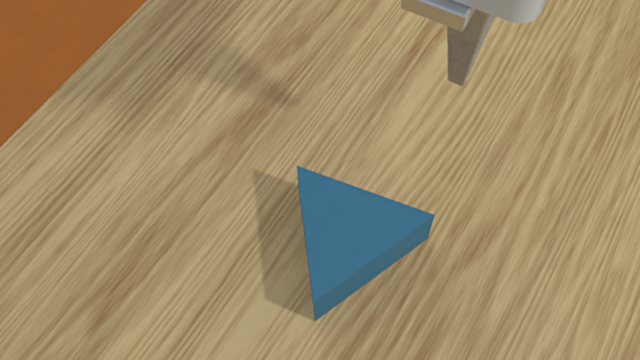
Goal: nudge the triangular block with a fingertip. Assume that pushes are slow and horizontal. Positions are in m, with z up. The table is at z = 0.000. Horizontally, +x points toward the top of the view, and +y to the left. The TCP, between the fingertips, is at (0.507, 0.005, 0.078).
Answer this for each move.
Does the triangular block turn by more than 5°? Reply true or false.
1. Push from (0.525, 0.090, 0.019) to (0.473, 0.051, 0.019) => false
